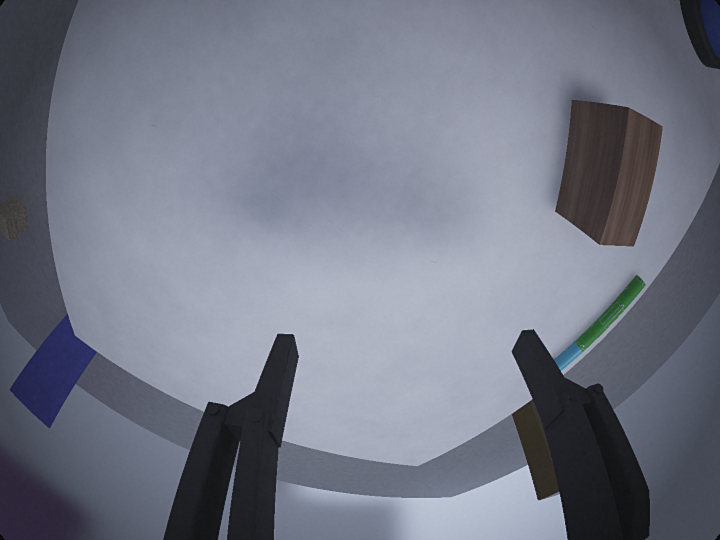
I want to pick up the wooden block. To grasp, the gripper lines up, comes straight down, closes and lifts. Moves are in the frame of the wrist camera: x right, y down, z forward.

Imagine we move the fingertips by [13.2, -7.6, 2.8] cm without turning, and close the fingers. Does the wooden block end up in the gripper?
Yes.
